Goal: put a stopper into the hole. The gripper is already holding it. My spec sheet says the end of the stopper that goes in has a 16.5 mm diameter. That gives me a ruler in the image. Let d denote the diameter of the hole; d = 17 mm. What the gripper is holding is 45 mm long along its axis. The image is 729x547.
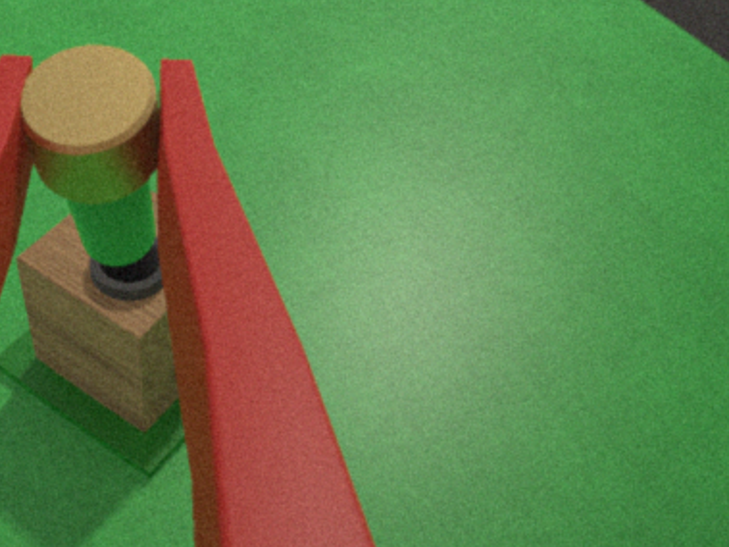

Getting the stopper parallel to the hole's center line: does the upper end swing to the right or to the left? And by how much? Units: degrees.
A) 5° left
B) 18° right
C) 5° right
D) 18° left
C

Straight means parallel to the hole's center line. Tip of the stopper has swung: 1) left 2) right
2

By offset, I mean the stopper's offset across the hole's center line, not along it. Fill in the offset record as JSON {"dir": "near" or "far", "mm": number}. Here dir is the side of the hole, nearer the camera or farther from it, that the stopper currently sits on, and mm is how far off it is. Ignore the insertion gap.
{"dir": "near", "mm": 34}

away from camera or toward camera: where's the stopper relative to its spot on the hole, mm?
toward camera, 34 mm

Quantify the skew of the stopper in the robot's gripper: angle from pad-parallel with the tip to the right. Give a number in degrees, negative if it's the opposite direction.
+7

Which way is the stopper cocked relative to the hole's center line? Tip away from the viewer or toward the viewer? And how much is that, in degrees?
Away, 13°
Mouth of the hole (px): (129, 259)
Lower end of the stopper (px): (118, 232)
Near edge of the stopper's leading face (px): (120, 265)
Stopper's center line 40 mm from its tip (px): (88, 110)
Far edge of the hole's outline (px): (128, 237)
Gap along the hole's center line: 46 mm
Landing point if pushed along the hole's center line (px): (127, 360)
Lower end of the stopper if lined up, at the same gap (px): (122, 128)
